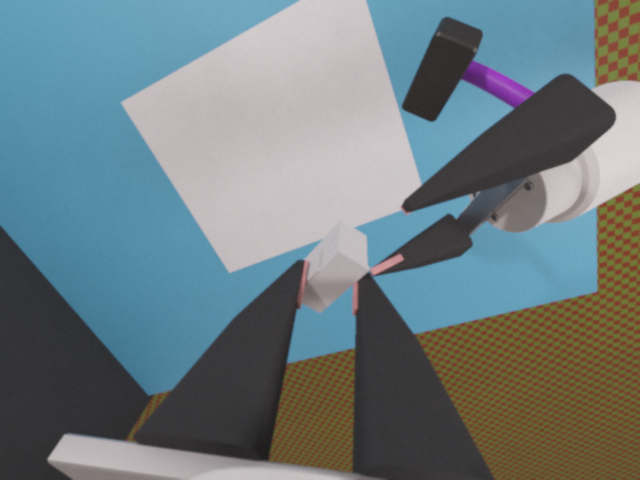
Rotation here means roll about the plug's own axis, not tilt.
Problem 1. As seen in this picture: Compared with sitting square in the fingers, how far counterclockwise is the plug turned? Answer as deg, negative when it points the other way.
-31.1

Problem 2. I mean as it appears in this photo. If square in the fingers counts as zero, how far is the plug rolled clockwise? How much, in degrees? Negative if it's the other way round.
31.1

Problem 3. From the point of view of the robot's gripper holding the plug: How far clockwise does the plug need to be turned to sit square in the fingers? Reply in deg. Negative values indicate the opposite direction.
-31.1

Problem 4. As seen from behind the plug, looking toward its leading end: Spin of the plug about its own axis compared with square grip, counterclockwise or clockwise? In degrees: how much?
clockwise, 31.1 deg

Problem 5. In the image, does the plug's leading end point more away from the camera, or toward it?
away
